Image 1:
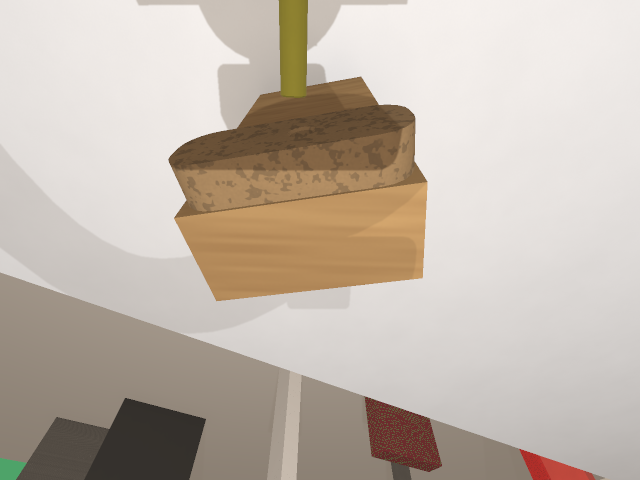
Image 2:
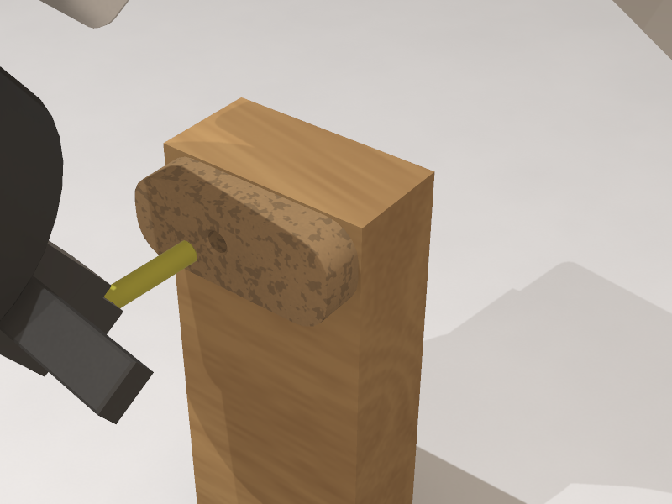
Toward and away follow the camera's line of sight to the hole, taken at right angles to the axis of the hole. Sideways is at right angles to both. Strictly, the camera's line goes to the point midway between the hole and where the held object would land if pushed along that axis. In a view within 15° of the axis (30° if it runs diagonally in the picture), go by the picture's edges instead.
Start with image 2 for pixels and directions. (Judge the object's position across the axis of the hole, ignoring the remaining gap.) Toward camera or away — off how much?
2 mm toward the camera.
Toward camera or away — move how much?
2 mm away from the camera.
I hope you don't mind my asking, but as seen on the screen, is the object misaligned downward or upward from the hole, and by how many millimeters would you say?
Upward, 2 mm
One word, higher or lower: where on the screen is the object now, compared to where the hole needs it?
higher
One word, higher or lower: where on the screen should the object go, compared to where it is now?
lower
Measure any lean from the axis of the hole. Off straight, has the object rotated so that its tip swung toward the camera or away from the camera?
Toward the camera
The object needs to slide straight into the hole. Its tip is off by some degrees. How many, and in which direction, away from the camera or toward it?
13 degrees, toward the camera.
